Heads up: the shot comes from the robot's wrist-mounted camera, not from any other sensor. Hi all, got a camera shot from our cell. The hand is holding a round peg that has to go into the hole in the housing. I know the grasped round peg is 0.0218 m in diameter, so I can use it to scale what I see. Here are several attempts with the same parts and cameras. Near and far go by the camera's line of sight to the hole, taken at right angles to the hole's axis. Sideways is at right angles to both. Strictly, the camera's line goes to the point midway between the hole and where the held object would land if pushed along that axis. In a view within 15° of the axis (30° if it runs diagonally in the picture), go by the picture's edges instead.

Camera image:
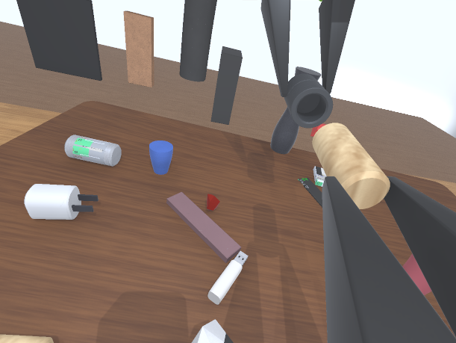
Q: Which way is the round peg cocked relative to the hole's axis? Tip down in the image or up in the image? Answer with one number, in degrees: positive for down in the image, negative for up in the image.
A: 0
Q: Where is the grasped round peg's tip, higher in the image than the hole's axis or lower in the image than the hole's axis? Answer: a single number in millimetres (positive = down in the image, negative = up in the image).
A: 0.0
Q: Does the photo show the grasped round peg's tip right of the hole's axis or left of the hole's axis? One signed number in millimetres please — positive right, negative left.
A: 0.0
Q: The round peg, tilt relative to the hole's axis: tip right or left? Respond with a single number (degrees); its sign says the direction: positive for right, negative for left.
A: 0
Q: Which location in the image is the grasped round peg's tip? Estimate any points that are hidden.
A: [329, 138]
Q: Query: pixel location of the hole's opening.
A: [311, 109]
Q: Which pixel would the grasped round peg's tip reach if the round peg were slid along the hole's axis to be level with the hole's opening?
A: [311, 109]
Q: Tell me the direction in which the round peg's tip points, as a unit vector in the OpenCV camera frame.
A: [0.01, -0.59, 0.80]

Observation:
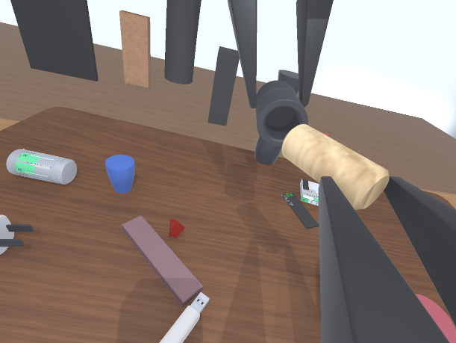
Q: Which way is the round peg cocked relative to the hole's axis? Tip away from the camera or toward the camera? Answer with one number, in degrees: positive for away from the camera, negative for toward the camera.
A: -17
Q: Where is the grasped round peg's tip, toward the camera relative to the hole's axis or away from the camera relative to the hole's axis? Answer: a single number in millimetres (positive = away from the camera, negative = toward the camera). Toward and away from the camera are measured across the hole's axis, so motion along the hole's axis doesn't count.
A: 3.3
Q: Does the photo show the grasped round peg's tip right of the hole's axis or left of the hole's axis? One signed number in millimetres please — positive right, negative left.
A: 3.8
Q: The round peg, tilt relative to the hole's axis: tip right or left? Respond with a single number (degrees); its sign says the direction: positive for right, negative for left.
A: -29
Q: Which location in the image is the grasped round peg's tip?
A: [294, 140]
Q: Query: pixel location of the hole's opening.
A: [282, 124]
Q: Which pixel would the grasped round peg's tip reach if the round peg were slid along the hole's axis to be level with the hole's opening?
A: [289, 127]
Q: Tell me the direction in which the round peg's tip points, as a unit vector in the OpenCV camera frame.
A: [-0.54, -0.54, 0.64]

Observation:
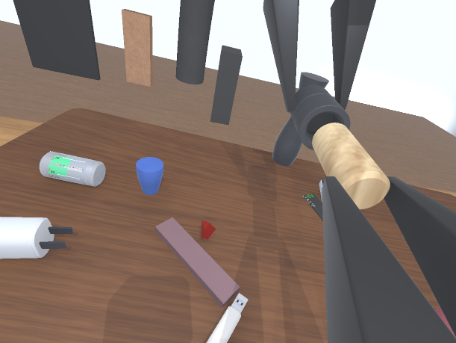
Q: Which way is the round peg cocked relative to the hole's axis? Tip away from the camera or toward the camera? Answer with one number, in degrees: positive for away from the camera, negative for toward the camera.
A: 0
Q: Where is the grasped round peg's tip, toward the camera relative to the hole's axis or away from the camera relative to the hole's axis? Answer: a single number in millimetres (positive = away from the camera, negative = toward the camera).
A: 0.0
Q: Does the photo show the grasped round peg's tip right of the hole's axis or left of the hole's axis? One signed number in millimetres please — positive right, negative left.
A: 0.0
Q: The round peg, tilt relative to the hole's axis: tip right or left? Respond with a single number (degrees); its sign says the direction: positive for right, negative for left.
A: 0
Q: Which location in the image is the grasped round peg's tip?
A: [329, 138]
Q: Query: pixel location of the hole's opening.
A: [324, 129]
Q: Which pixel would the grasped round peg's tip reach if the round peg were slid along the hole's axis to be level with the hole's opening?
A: [324, 129]
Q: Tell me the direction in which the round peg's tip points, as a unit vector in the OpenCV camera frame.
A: [0.01, -0.60, 0.80]

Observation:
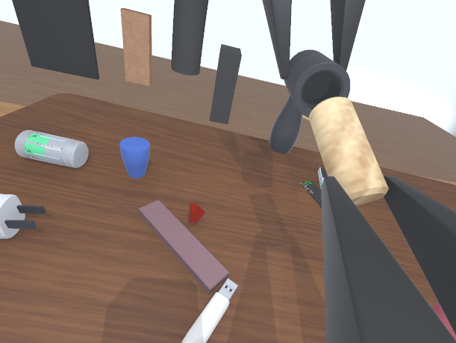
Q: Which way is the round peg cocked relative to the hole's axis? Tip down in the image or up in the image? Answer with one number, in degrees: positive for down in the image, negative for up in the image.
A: -30
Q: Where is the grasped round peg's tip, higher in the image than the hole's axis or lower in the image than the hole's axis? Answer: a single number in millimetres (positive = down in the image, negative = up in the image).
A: 3.4
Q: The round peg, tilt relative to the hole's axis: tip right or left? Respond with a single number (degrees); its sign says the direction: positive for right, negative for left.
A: -9
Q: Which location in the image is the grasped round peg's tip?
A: [328, 108]
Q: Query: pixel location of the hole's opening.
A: [321, 92]
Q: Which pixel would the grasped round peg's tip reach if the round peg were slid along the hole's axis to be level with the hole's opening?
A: [320, 98]
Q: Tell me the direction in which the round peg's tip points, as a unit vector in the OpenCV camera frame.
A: [-0.15, -0.91, 0.39]

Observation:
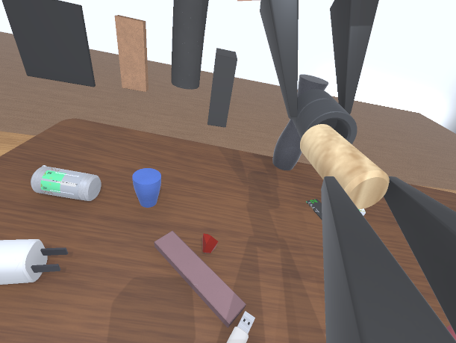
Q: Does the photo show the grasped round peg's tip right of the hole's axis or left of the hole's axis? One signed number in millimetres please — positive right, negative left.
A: -7.7
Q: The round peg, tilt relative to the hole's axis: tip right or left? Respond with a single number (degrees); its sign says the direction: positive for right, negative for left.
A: -8
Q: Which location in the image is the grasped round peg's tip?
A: [315, 139]
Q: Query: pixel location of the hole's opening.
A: [330, 136]
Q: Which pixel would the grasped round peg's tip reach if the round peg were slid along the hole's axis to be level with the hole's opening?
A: [314, 138]
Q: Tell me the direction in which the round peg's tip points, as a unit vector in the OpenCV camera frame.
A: [-0.18, -0.57, 0.80]

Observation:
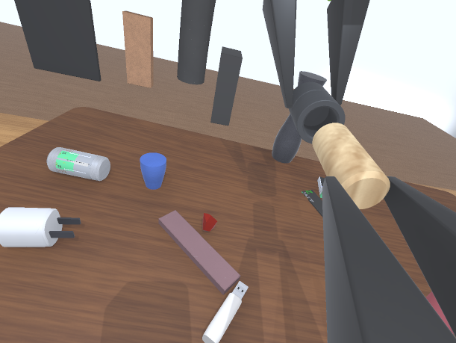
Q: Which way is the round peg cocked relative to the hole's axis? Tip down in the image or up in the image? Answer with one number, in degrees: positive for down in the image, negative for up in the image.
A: 0
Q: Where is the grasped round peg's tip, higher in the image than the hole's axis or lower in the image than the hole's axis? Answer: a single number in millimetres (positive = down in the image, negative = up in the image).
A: 0.0
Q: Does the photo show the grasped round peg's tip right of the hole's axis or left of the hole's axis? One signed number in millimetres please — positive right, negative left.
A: 0.0
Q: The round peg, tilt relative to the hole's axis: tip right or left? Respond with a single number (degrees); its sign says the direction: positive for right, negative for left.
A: 0
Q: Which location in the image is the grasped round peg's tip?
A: [329, 138]
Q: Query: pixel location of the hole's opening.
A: [320, 123]
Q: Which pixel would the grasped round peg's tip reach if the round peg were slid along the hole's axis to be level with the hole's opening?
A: [320, 123]
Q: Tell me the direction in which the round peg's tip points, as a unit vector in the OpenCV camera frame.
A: [0.01, -0.59, 0.80]

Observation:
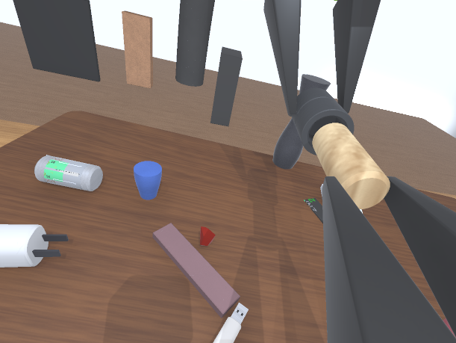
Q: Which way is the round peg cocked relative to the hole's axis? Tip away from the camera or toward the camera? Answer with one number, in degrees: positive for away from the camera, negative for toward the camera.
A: 0
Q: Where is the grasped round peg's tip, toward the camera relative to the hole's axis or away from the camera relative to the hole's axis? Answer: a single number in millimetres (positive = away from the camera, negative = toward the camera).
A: 0.0
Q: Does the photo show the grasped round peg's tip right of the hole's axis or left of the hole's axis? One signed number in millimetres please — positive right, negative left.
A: 0.0
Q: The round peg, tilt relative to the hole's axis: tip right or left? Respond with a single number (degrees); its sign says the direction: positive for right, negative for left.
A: 0
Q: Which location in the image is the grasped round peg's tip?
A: [329, 138]
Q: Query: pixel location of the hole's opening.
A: [327, 134]
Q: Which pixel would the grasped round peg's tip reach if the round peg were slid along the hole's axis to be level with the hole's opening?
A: [327, 134]
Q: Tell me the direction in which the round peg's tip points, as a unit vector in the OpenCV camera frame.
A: [0.01, -0.59, 0.80]

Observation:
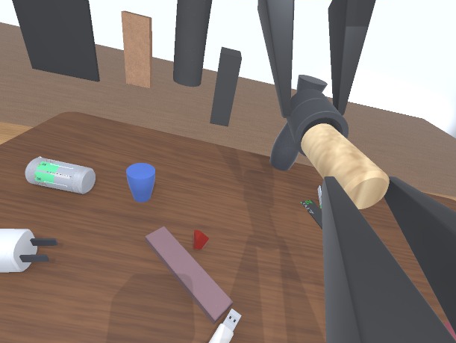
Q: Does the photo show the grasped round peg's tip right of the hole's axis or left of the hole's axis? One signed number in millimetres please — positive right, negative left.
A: -2.7
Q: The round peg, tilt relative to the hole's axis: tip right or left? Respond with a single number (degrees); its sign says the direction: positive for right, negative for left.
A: -8
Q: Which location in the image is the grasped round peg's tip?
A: [317, 139]
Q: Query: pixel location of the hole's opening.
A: [321, 136]
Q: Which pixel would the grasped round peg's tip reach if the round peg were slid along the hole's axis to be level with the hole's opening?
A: [316, 137]
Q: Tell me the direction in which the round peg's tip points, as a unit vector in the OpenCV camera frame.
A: [-0.16, -0.58, 0.80]
